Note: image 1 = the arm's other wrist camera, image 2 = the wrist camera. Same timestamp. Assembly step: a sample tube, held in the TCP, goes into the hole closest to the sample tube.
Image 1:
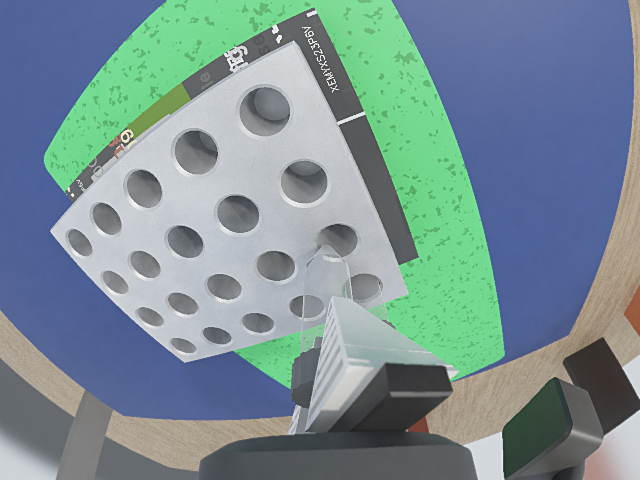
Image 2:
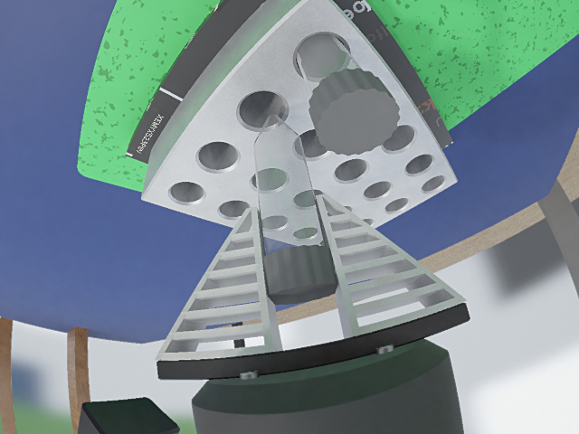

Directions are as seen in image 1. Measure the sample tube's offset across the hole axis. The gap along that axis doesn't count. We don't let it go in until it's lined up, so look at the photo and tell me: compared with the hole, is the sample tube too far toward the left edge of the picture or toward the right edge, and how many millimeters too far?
Toward the left edge, 6 mm
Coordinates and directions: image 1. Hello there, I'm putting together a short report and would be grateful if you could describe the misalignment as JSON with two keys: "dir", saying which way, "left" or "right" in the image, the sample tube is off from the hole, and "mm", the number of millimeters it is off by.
{"dir": "left", "mm": 6}
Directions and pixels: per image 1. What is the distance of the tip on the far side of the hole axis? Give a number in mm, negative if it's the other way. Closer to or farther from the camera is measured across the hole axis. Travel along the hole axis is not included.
2
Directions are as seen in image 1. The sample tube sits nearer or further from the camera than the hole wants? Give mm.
Further, 2 mm.
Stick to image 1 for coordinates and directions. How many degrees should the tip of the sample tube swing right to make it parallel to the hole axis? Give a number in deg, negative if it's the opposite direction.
-1
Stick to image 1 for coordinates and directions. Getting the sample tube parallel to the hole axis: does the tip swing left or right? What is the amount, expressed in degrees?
Left, 1°
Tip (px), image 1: (326, 248)
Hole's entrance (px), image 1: (337, 243)
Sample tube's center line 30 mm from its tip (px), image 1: (327, 291)
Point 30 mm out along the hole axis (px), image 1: (342, 286)
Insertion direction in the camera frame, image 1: [-0.05, -0.58, 0.81]
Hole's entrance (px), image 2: (262, 112)
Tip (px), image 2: (273, 118)
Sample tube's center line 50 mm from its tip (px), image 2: (289, 215)
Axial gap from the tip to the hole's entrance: 0 mm
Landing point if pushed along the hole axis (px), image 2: (273, 118)
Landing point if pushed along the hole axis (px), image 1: (326, 248)
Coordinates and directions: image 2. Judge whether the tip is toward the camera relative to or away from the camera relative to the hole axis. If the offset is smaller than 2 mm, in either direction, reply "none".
Away
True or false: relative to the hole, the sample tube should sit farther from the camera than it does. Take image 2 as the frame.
False
